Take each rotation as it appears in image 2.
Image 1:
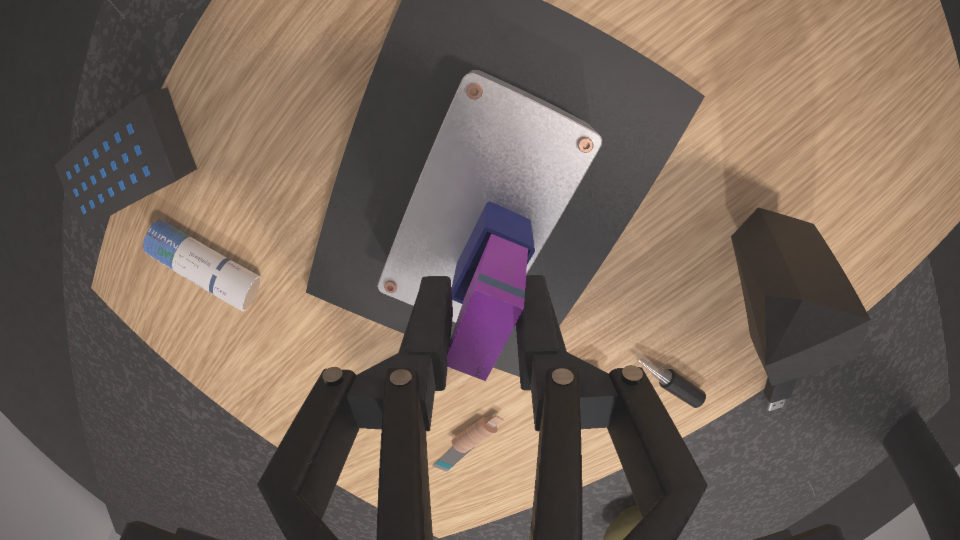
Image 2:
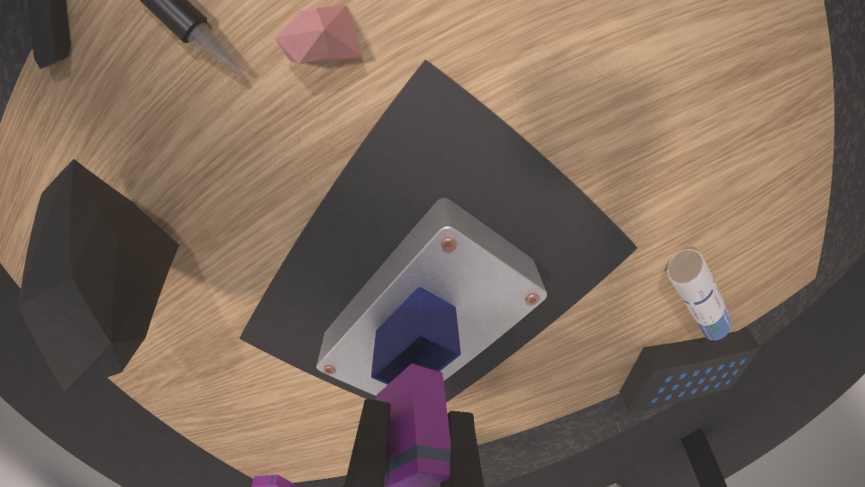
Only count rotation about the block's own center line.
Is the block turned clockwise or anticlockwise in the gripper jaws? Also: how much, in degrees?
Clockwise, 22°
